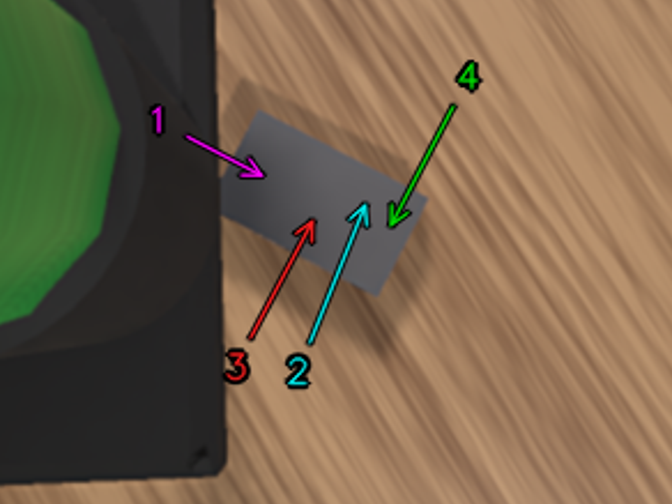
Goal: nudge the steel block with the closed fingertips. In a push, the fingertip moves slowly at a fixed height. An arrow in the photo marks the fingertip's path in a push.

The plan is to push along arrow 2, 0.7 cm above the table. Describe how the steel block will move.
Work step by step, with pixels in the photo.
The push goes from (309, 342) to (365, 205).
In the photo, it goes mostly up.
The center of mass is at (318, 205).
The push's line passes right of the center of mass.
Pushing up, right of the center of mass, turns it counterclockwise.
Answer: It slides, and turns counterclockwise by about 45° (seen from above).
